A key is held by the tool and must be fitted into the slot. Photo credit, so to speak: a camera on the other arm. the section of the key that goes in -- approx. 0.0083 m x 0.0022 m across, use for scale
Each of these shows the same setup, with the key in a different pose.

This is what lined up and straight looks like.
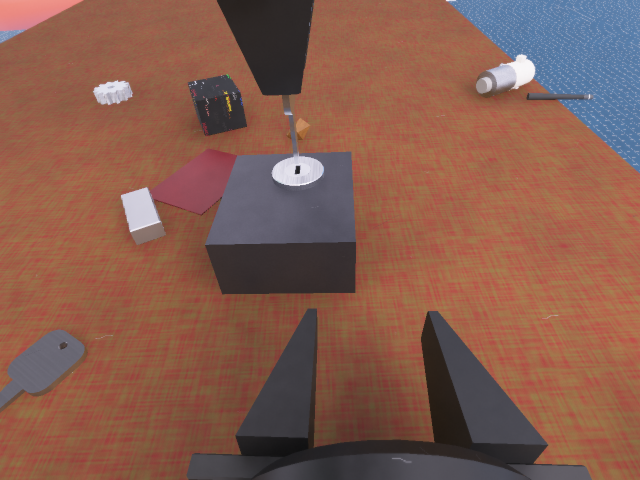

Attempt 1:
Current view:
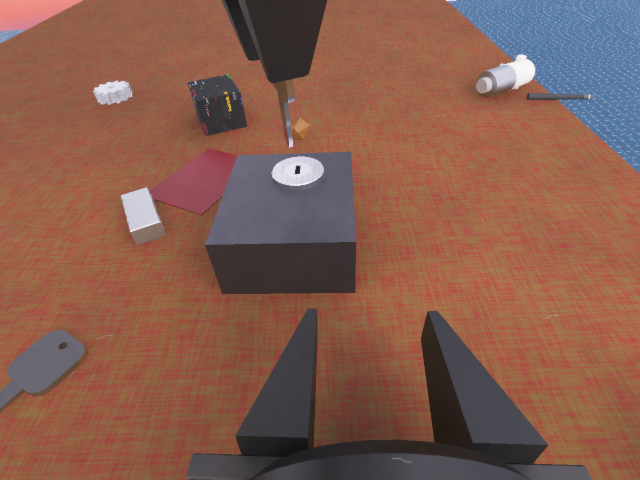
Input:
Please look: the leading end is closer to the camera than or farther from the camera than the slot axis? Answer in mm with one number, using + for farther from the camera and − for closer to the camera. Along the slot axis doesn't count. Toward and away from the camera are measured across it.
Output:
+0.4
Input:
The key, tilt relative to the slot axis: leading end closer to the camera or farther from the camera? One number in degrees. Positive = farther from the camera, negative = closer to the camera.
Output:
+11
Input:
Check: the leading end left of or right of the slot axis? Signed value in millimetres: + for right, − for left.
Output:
-2.5
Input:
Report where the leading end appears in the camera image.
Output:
(290, 145)
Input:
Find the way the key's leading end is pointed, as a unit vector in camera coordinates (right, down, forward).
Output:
[0.06, 0.59, 0.80]

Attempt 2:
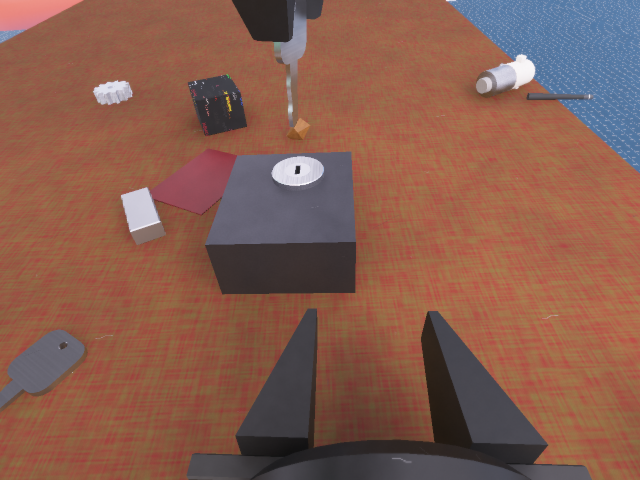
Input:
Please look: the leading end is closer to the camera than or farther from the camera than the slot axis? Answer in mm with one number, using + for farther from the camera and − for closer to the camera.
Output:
0.0
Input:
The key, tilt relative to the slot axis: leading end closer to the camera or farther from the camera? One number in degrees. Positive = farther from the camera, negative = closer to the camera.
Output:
-4
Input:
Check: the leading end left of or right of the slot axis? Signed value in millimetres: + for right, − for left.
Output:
-0.1
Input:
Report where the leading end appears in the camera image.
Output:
(292, 126)
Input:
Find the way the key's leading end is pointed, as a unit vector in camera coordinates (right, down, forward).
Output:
[-0.02, 0.79, 0.61]

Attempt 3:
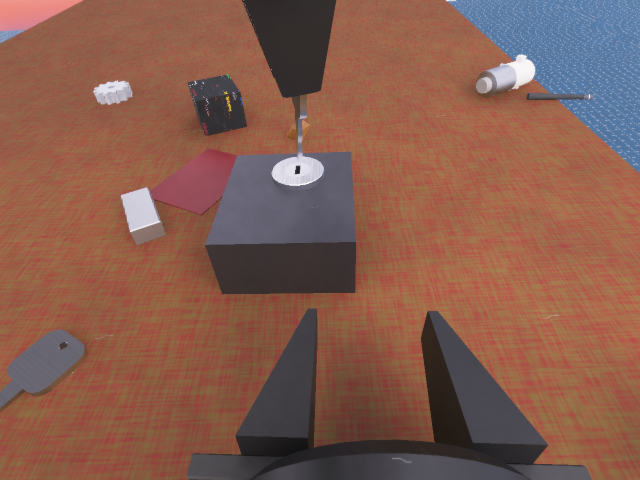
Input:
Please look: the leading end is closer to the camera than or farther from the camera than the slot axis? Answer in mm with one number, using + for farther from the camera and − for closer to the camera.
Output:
+1.3
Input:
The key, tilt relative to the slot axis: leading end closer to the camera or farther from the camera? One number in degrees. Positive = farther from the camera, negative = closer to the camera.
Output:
+6
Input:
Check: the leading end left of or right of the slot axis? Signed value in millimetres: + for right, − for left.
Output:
+1.7
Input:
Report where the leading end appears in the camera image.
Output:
(299, 161)
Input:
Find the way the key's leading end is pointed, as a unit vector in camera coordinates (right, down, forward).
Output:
[-0.02, 0.67, 0.74]

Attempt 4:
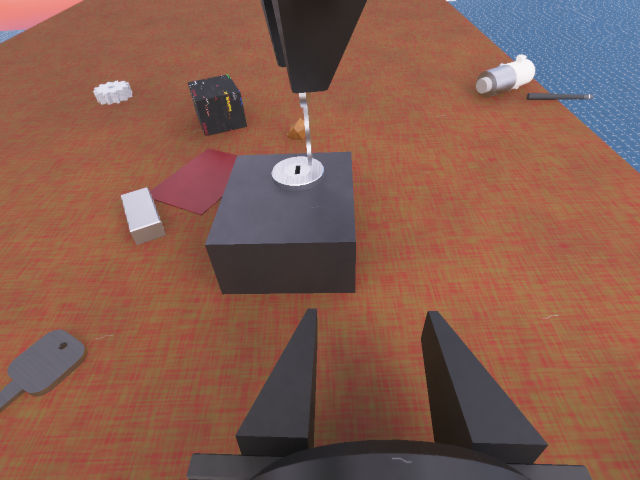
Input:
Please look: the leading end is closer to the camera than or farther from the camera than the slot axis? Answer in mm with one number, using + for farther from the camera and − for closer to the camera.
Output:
-1.7
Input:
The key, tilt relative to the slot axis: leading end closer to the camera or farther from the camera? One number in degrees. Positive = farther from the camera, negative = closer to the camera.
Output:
-15
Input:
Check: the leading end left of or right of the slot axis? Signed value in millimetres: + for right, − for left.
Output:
+7.3
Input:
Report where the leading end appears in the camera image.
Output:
(310, 165)
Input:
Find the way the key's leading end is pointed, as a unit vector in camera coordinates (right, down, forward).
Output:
[0.06, 0.89, 0.45]

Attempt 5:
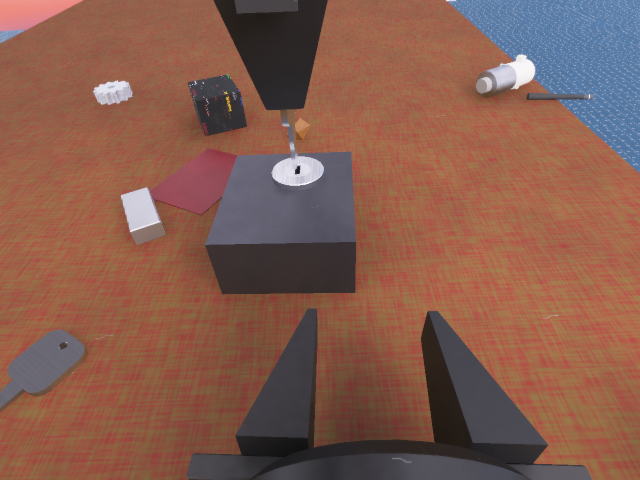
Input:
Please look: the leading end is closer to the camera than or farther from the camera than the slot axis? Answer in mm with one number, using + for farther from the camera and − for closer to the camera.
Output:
+1.5
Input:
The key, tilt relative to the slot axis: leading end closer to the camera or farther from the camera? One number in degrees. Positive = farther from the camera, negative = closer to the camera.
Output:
+5
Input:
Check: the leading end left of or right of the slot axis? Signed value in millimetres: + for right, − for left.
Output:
-1.4
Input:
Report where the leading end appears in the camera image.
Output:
(294, 167)
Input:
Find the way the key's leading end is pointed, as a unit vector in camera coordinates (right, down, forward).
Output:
[0.02, 0.67, 0.74]

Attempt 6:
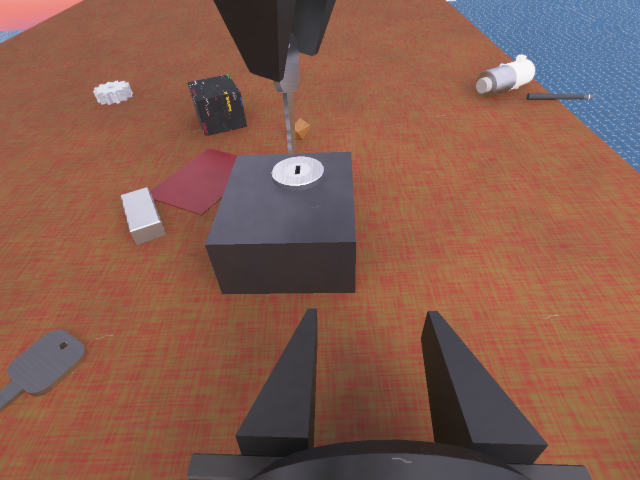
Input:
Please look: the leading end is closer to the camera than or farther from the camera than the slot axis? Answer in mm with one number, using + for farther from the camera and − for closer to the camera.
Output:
-3.1
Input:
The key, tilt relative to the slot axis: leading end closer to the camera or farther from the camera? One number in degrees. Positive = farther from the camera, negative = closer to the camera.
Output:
-22
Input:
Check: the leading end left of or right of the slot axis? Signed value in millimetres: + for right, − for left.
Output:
-2.4
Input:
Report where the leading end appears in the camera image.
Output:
(291, 155)
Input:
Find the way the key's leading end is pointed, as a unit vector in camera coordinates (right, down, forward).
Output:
[0.03, 0.94, 0.35]

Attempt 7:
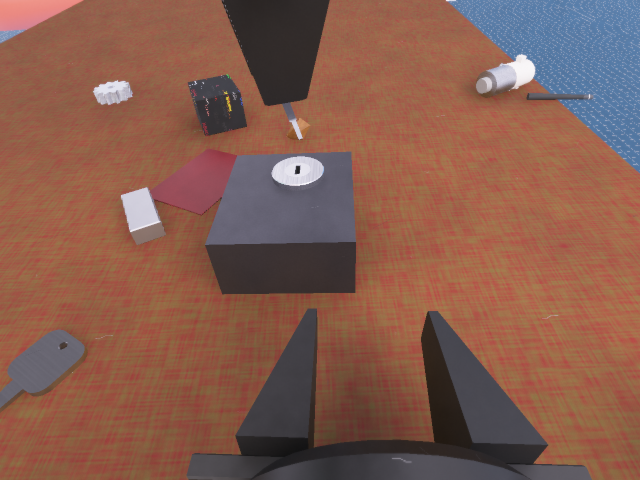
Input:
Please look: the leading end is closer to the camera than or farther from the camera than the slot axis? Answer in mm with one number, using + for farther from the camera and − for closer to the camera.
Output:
+4.7
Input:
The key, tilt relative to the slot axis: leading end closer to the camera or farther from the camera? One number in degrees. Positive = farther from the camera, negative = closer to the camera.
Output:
+32
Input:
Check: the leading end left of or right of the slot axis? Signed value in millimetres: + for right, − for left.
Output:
+3.1
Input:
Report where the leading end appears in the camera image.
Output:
(300, 136)
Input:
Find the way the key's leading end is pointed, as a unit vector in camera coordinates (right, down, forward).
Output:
[0.15, 0.25, 0.96]
